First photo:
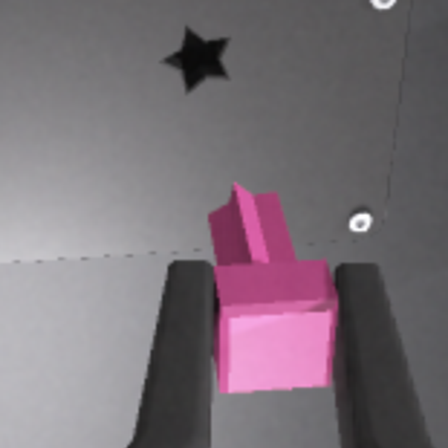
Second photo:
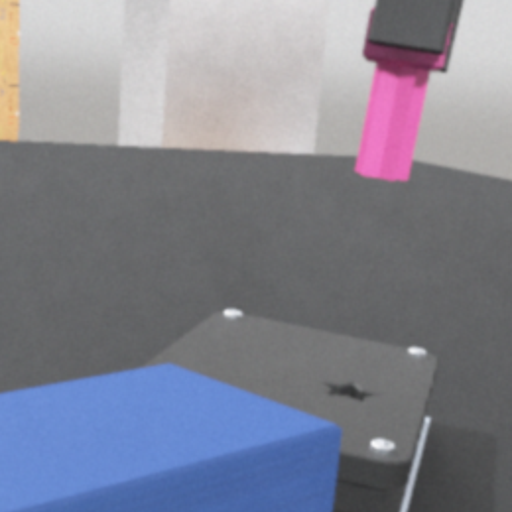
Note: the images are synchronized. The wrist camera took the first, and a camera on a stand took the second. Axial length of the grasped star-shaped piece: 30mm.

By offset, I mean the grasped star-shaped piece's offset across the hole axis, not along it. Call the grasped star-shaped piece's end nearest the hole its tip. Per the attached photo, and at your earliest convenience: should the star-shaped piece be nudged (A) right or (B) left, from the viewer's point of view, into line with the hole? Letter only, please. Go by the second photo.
A
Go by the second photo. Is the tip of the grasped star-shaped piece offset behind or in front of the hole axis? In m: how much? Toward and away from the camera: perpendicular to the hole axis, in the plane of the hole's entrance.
in front, 0.0020 m
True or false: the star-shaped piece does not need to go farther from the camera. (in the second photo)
False
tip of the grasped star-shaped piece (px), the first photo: (245, 212)
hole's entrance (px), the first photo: (198, 60)
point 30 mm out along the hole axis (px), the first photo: (218, 147)
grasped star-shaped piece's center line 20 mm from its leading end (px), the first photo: (266, 300)
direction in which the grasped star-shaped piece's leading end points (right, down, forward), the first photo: [-0.10, -0.59, 0.80]
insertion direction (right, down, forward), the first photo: [-0.11, -0.59, 0.80]
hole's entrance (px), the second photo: (349, 391)
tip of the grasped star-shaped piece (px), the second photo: (380, 176)
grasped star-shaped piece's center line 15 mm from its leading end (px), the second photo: (396, 96)
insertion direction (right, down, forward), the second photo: [-0.14, 0.92, 0.35]
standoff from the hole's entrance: 0.0446 m
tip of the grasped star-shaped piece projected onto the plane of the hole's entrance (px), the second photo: (337, 391)
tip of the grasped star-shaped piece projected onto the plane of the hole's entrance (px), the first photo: (211, 71)
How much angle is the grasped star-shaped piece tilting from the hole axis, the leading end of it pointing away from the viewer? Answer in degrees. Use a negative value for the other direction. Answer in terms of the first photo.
0
